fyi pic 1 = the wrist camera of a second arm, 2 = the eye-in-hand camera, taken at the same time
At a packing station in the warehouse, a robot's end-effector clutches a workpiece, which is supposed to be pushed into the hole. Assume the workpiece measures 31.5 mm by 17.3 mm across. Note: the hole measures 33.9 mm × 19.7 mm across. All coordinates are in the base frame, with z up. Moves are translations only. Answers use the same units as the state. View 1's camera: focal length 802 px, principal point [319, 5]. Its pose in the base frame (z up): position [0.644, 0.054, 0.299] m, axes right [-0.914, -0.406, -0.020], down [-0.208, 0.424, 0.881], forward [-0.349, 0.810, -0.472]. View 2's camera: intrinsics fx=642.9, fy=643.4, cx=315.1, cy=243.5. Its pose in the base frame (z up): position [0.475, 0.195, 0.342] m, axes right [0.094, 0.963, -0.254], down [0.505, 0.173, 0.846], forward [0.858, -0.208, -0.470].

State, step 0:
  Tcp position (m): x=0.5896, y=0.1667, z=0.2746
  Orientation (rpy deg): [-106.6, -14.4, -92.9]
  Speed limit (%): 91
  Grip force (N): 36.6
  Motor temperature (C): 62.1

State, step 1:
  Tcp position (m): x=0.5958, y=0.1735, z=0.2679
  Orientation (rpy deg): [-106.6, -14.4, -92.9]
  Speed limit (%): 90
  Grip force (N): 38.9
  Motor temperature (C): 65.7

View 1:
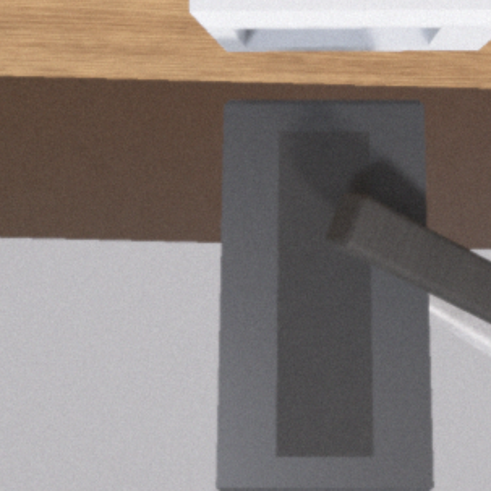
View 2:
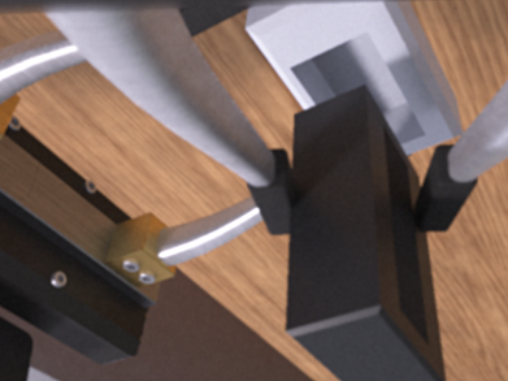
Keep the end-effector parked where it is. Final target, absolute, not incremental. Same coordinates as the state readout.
x=0.5958, y=0.1735, z=0.2679

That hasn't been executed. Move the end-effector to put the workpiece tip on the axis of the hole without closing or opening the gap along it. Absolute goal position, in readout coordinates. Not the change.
x=0.5930, y=0.1741, z=0.2673

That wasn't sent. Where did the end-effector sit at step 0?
x=0.5896, y=0.1667, z=0.2746
